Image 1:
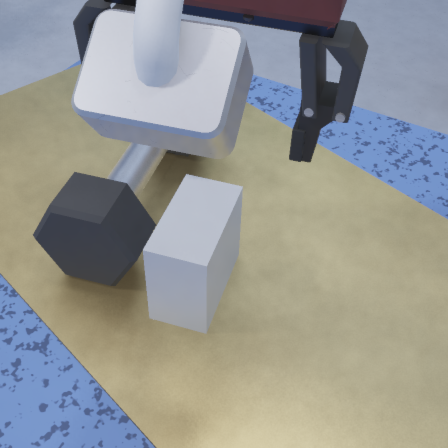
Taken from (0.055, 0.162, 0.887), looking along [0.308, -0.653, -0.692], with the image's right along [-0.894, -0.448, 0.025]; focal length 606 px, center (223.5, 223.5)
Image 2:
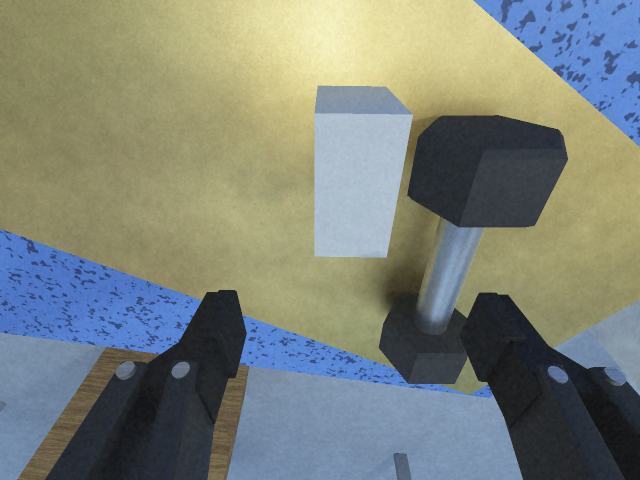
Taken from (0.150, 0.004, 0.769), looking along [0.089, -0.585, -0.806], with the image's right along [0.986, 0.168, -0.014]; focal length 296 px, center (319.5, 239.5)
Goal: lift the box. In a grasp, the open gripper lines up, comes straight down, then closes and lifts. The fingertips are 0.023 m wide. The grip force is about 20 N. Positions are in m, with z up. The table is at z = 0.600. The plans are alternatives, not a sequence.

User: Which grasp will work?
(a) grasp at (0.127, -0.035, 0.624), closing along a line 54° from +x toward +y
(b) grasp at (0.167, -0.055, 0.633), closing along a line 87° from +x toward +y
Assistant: (b)
